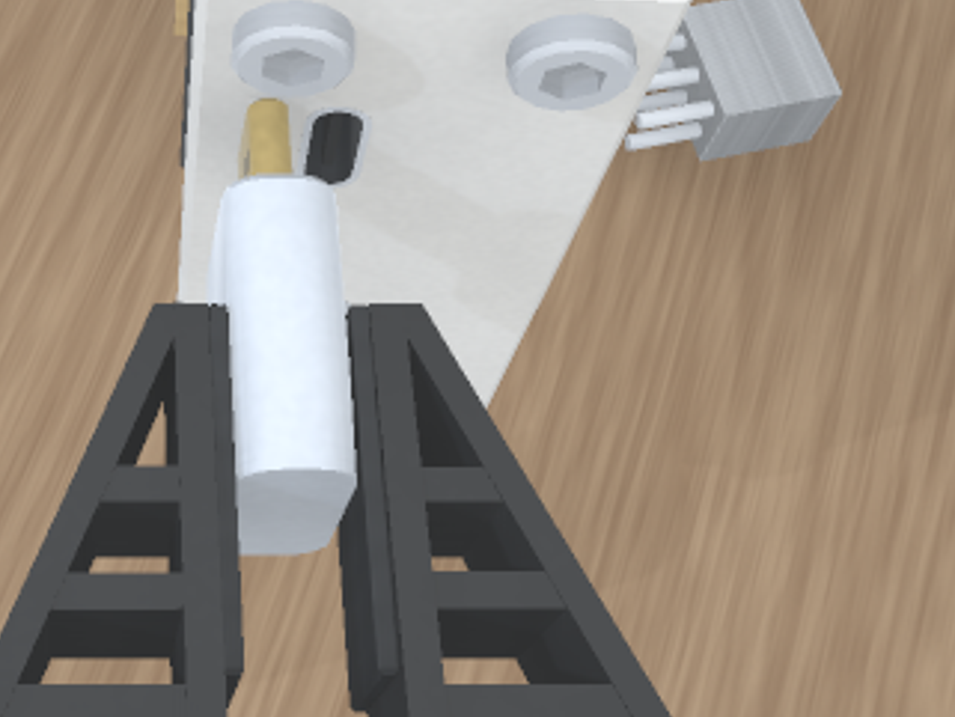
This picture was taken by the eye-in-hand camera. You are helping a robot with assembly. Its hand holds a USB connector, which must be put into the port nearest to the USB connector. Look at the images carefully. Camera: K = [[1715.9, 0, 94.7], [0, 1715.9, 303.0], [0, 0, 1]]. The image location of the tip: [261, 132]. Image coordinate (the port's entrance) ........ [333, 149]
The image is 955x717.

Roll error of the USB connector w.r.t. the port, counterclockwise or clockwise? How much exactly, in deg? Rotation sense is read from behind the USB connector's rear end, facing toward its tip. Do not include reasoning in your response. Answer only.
2° clockwise
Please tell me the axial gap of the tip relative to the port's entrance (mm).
0.2
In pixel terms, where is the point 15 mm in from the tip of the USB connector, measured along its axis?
[274, 355]
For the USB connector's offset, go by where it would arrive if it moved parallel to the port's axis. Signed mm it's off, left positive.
4.4 mm
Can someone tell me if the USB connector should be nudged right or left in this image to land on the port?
It should be nudged right.
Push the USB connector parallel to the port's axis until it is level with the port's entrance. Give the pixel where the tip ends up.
[262, 128]
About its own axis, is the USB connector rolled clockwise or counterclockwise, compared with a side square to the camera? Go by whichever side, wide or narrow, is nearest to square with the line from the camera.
Clockwise
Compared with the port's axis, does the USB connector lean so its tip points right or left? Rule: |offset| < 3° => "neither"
Left
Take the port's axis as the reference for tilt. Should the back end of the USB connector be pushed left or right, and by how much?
Left, 4°
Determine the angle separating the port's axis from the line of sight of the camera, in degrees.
59
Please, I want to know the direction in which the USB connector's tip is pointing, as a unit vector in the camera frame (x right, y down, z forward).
[-0.01, -0.90, 0.43]
